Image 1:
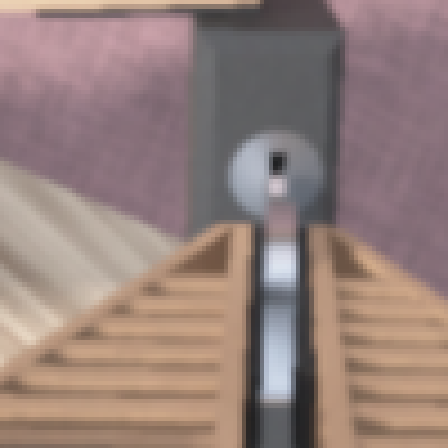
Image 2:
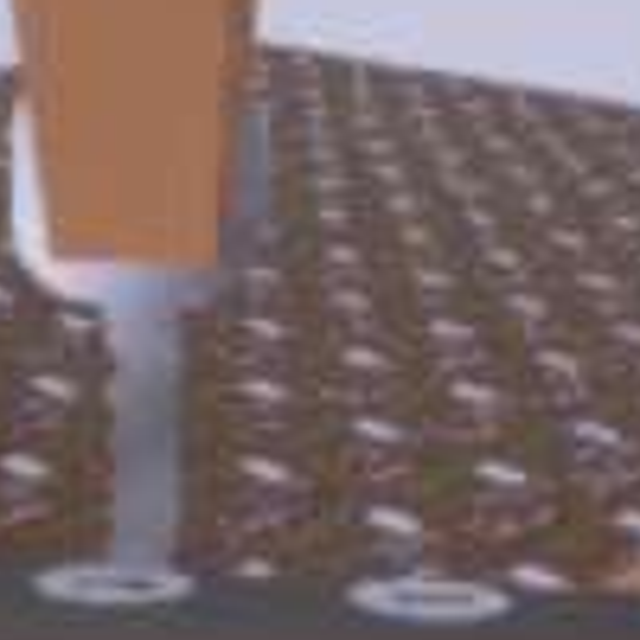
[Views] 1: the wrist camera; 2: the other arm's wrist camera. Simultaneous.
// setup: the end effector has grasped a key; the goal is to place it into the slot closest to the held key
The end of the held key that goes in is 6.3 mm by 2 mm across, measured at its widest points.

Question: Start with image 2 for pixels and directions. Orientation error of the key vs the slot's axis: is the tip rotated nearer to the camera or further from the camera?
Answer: further

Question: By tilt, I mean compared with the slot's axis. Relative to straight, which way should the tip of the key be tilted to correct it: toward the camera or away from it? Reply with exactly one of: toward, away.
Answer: toward
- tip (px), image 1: [276, 189]
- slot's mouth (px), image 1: [276, 175]
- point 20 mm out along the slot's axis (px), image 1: [293, 238]
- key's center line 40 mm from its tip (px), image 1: [278, 337]
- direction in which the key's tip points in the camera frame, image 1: [-0.03, -0.17, 0.98]
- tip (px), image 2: [137, 579]
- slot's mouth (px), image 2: [114, 584]
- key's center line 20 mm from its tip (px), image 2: [140, 325]
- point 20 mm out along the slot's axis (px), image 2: [122, 328]
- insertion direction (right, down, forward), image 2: [-0.04, 1.00, 0.06]
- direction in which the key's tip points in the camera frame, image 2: [-0.03, 0.99, 0.16]
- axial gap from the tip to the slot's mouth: 0.5 mm
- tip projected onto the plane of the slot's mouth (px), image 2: [137, 584]
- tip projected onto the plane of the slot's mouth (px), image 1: [276, 188]

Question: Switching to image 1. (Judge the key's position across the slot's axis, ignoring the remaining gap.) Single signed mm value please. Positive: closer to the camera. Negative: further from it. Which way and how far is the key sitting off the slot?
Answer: -1.8

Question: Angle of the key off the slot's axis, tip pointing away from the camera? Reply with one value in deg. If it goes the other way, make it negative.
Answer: 2.2

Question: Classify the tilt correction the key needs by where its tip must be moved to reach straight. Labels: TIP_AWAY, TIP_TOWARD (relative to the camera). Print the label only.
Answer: TIP_TOWARD
